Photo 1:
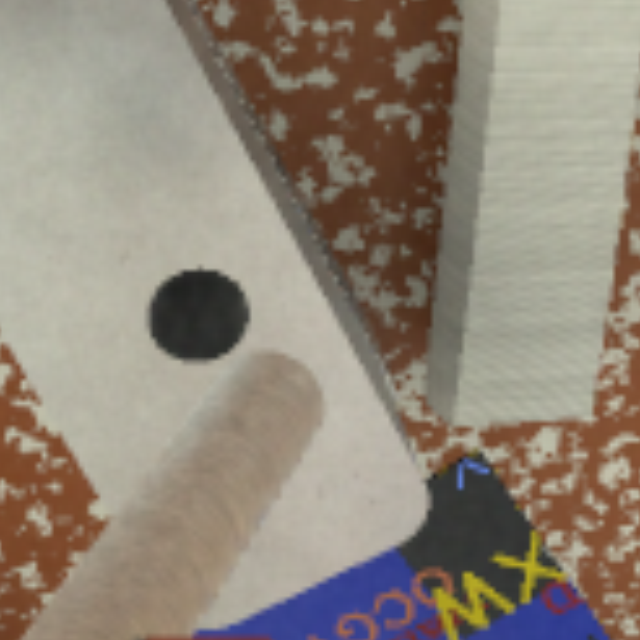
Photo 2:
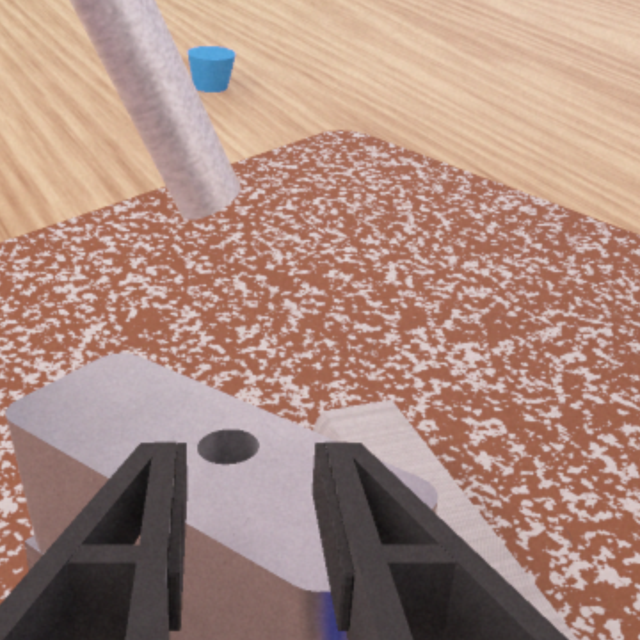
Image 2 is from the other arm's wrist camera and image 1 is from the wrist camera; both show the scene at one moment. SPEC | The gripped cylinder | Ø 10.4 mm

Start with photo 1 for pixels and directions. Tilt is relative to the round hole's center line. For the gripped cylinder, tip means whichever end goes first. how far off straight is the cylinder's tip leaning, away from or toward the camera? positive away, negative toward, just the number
+7°

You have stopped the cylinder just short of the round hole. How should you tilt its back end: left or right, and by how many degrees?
Right, 21°

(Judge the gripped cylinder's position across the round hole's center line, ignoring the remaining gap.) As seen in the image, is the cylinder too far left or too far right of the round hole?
Too far right

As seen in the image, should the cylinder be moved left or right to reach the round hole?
Left

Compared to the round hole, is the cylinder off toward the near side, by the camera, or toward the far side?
Toward the near side, 8 mm.

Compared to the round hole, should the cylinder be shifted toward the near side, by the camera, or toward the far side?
Toward the far side, 8 mm.

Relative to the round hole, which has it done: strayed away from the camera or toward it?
toward
